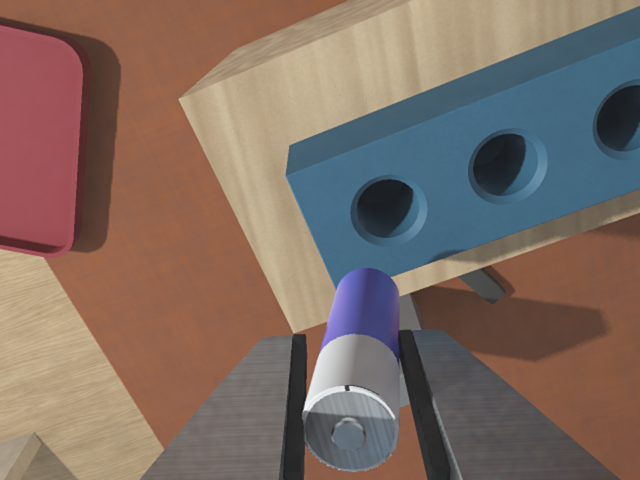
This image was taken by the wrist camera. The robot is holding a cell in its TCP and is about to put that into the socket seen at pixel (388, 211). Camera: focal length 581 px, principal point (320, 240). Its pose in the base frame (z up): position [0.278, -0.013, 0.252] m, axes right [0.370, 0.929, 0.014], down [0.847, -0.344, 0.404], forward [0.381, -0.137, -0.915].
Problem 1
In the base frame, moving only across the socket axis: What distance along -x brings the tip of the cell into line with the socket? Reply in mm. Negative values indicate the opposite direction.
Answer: +11.7
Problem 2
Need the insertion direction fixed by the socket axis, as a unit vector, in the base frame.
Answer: [0.00, 0.00, -1.00]
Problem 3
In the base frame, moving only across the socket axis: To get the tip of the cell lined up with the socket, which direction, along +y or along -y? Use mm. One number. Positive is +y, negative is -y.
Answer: +10.9
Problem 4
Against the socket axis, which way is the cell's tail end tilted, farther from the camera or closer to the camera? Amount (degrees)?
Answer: 8.7° closer
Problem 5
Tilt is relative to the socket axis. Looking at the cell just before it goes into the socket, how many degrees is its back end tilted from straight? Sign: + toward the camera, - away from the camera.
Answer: +8.7°
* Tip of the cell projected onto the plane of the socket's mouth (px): (362, 267)
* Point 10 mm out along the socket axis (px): (394, 227)
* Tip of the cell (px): (367, 297)
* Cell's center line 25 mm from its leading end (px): (360, 349)
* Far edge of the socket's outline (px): (395, 239)
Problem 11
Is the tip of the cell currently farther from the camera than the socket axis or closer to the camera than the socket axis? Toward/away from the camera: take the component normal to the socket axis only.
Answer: Farther
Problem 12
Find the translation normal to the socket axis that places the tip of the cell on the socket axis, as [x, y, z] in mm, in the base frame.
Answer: [-11.7, 10.9, 0.0]
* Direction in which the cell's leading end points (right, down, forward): [0.13, -0.29, 0.95]
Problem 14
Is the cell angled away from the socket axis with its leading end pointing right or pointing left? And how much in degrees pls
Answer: 6.3° right
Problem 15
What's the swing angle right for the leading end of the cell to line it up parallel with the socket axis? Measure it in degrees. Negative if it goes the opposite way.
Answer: -6.3
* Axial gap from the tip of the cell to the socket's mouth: 14.7 mm
